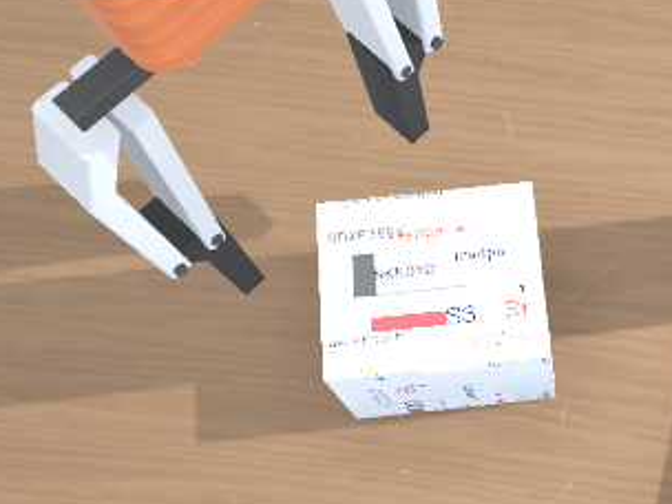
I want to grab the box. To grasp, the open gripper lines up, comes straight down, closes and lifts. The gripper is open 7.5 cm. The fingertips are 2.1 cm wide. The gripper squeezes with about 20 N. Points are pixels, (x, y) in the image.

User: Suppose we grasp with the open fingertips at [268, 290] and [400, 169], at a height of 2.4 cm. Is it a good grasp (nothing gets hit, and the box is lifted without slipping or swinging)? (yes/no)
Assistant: no
